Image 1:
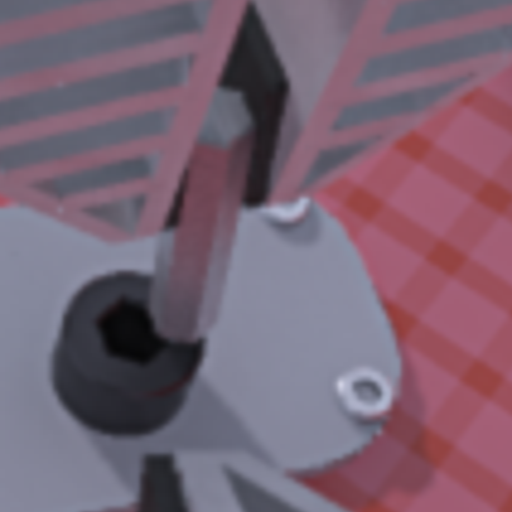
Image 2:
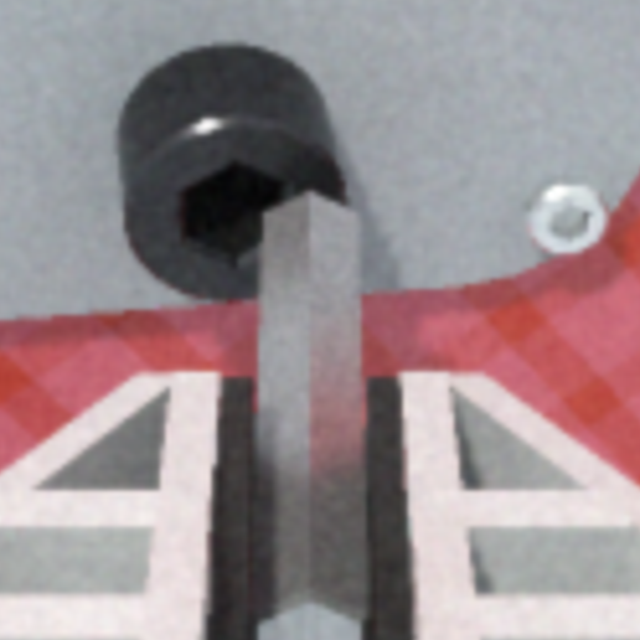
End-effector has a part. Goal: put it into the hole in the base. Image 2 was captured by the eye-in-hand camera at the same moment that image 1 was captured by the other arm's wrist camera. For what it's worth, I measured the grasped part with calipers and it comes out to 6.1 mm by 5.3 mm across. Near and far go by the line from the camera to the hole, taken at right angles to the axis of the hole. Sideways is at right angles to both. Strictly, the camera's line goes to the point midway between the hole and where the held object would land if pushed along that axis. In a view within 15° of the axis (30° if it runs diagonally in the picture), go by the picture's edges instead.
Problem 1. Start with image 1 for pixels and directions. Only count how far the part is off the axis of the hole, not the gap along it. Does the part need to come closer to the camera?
Yes.

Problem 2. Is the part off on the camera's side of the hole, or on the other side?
the other side

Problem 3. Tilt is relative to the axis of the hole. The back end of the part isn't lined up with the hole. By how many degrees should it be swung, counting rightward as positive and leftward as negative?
+6°

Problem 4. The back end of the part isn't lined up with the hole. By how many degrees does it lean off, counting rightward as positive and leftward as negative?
-6°

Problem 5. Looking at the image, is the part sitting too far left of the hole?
No

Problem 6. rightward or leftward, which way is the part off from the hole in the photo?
rightward

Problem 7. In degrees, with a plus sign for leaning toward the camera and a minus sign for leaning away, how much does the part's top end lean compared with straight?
+4°

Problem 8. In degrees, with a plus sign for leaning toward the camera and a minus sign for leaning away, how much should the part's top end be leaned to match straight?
-4°
